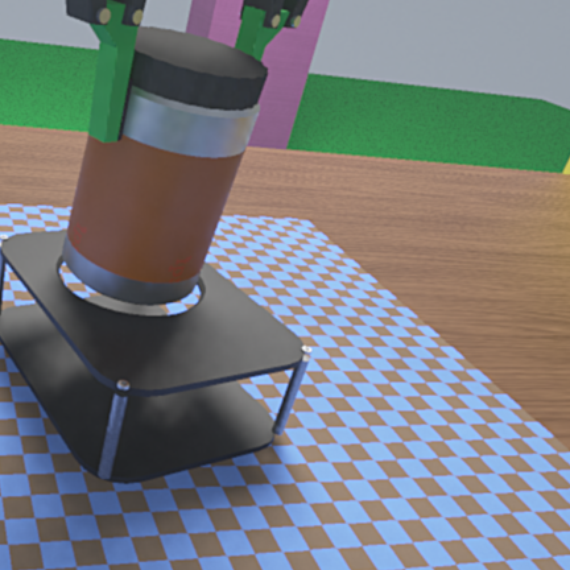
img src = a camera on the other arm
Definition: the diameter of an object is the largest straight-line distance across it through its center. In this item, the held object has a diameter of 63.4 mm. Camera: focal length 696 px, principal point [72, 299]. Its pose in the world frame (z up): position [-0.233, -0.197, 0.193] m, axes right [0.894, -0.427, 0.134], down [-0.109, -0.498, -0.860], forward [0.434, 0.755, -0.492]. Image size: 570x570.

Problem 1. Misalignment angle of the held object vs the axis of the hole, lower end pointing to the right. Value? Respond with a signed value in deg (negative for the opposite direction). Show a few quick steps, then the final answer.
Lower end at [128, 267]
50 mm back along its center line: [157, 168]
If it were straight, that would be at [148, 164]
The difference has a component of 9.4 px to the right
At about 2.37 px/mm, that's 9.4 / 2.37 = 4.0 mm
Its rear end leans asin(4.0 / 50) = 5° that way, so its lower end points to the left
Answer: -5
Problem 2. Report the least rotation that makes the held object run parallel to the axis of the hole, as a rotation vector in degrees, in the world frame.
[-5, -2, 0]
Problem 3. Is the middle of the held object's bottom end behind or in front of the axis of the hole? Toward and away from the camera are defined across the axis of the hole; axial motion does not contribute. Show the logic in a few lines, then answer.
Lower end at [128, 267], hole at [130, 275]
Gap along the axis ≈ 4.9 mm
Pushed straight in, it lands at [126, 277]
Its miss has a component of 2.7 px toward the viewer
Scale that way ≈ 0.97 px/mm
Offset = 2.7 / 0.97 = 2.8 mm
Answer: in front
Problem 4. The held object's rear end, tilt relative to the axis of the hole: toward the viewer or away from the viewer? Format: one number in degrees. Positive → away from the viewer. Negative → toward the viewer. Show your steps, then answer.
If it were straight, the held object would be seen about 64° from end-on
It's seen about 60° from end-on
Its rear end leans 64 - 60 = 4° toward the viewer, so its lower end points away from the viewer
Answer: -4
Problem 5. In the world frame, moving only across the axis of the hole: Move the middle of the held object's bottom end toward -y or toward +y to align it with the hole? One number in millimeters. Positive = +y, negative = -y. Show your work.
Move to the right ≈ 1.7 mm, along [0.82, -0.57, 0.00]
Move away from the viewer ≈ 2.7 mm, along [0.57, 0.82, 0.00]
y: 1.7 × -0.57 + 2.7 × 0.82 = 1.2 mm
Answer: +1.2
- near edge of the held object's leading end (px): [121, 301]
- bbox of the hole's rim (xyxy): [60, 243, 201, 312]
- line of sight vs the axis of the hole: 63 degrees
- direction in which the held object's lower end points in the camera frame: [-0.20, 0.81, 0.55]
